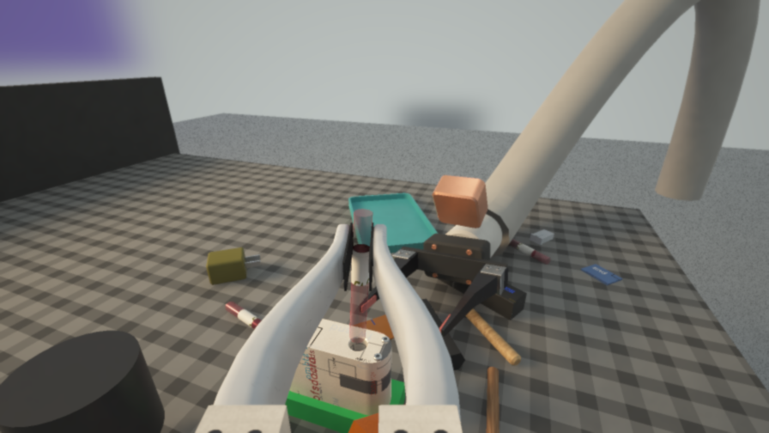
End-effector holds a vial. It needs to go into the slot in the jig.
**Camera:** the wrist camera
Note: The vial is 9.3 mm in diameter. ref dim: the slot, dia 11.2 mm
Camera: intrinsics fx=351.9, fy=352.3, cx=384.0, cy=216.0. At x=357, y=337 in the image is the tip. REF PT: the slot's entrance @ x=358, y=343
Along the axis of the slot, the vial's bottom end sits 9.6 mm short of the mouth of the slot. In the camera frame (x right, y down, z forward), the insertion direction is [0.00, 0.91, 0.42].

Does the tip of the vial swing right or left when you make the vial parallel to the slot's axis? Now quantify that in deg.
Right, 4 degrees
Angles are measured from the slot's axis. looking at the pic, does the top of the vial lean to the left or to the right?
right
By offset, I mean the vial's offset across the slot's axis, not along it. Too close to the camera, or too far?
Too close.
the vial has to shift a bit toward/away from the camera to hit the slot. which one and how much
away, 5 mm
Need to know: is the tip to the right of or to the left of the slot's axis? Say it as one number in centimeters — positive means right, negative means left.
0.0
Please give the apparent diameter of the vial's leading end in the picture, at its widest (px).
14 px
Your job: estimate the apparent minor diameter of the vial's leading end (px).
10 px
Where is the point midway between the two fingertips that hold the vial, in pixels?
x=362, y=235
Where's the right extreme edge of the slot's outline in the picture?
x=367, y=343
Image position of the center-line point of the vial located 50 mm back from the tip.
x=360, y=264
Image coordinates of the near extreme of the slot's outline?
x=358, y=350
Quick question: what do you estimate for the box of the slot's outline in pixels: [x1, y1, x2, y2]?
[349, 337, 367, 350]
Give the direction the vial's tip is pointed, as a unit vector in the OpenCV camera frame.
[-0.07, 0.91, 0.42]
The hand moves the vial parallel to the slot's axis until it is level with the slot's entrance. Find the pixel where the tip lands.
x=357, y=350
